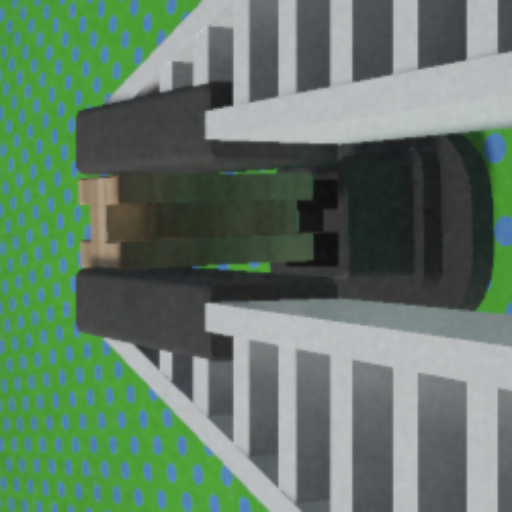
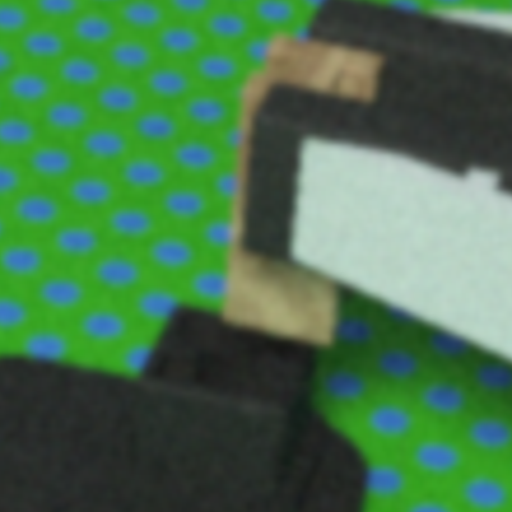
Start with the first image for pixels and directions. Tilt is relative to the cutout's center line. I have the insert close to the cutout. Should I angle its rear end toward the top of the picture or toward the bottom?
Top

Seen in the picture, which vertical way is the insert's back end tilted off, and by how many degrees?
Down, 1.6°

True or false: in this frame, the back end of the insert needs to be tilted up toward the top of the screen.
True

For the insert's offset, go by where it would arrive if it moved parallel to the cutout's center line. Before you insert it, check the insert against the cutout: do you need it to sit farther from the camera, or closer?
Farther

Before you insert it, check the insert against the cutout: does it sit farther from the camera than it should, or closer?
Closer

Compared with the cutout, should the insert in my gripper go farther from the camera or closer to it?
It should go farther from the camera.

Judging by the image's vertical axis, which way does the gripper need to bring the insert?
Down
